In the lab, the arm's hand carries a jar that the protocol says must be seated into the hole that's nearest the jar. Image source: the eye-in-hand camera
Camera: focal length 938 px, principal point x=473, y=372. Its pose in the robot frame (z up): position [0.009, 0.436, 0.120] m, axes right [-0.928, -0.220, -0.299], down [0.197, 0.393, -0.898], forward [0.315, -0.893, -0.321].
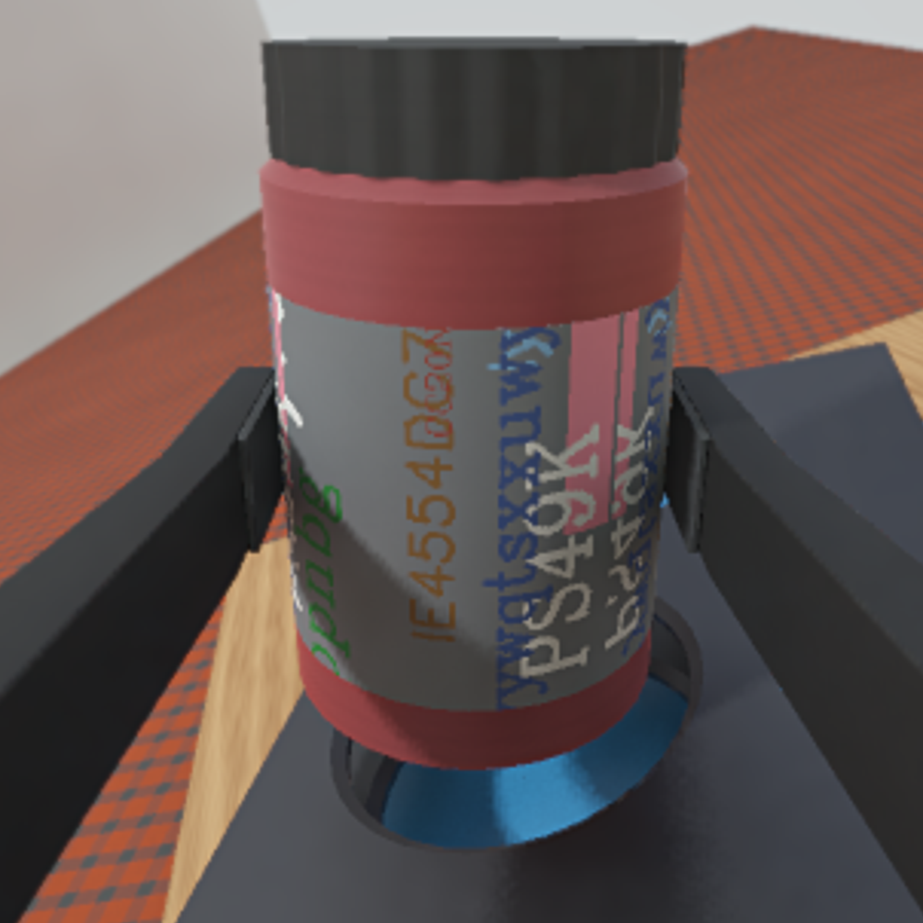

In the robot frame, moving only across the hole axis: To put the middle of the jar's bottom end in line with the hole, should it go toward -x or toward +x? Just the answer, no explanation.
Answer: -x
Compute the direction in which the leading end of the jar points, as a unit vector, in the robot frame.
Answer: [0.30, 0.05, -0.95]
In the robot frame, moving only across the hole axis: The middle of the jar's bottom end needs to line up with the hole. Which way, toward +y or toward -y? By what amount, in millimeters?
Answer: -y, 0.6 mm
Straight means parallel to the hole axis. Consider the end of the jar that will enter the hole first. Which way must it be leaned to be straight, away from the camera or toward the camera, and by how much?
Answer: Toward the camera, 5°
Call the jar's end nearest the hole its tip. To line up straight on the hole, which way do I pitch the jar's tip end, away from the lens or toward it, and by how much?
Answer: Toward the lens, 5°
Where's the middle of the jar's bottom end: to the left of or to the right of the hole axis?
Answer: Left
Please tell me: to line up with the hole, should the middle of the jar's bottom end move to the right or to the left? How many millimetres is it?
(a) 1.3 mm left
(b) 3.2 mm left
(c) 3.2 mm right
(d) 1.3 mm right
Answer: c
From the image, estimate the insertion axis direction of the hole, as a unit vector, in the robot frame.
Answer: [0.00, 0.00, -1.00]
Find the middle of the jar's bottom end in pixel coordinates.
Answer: x=473, y=651
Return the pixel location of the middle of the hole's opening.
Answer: x=511, y=691
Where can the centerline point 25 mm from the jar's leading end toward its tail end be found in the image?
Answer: x=473, y=499
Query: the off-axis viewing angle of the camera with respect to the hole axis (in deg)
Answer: 53 degrees
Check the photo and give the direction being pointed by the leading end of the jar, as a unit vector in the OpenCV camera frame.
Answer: [0.00, 0.93, 0.36]
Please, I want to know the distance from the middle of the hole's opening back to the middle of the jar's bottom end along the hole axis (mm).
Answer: 8.2 mm
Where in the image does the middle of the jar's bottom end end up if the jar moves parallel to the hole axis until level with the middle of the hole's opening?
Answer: x=490, y=695
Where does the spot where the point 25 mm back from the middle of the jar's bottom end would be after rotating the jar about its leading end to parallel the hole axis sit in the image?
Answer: x=419, y=505
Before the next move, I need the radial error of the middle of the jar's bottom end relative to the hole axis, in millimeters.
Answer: 3.3 mm
